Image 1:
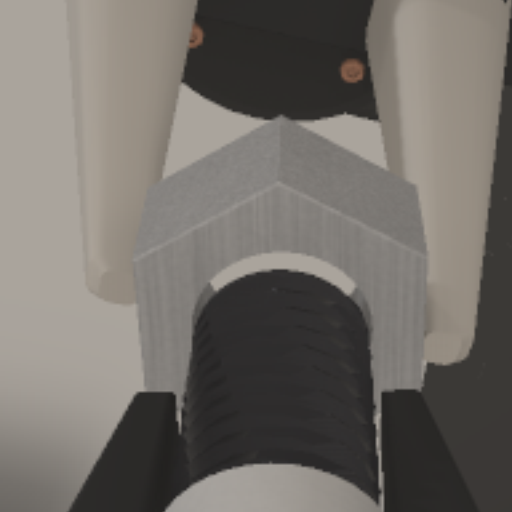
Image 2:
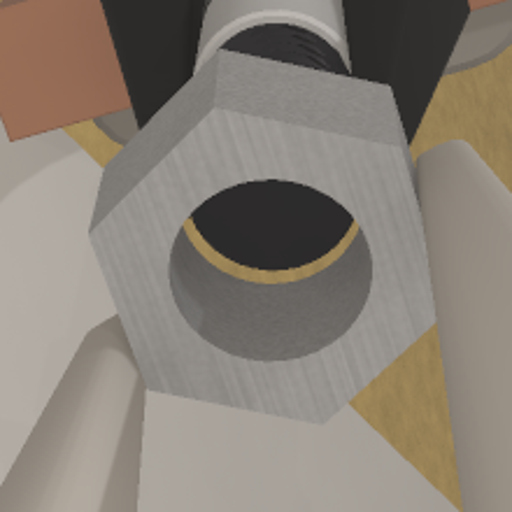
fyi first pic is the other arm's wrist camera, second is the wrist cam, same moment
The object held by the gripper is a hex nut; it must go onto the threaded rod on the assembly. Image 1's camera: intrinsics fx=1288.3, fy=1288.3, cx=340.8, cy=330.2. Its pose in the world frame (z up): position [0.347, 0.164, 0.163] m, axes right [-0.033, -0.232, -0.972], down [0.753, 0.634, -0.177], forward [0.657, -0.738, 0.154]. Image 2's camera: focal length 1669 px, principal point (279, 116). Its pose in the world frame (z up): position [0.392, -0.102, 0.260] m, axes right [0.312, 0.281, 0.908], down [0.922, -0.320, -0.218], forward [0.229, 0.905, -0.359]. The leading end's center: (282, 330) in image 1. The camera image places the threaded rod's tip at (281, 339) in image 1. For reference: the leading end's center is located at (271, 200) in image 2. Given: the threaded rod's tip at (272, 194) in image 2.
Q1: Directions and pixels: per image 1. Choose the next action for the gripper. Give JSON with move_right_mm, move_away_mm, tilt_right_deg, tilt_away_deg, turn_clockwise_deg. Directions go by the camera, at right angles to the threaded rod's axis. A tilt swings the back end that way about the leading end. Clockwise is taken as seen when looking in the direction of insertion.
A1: {"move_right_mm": -0.1, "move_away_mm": 0.0, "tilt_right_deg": 0, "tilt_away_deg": -1, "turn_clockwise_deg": 0}

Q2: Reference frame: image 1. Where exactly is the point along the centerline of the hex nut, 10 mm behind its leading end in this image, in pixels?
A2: (283, 283)

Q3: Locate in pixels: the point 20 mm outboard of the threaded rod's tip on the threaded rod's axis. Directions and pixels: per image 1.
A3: (283, 246)

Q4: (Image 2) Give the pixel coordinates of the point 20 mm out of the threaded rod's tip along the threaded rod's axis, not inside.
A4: (269, 274)

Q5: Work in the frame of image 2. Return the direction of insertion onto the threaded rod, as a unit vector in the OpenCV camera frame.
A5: [0.01, -0.35, 0.94]

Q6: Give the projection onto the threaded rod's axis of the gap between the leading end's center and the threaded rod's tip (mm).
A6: 1.8

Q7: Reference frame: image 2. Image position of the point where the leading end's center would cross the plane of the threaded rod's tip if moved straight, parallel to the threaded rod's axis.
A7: (271, 194)

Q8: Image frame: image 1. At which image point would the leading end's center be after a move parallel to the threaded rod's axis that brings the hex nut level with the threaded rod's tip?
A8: (282, 339)
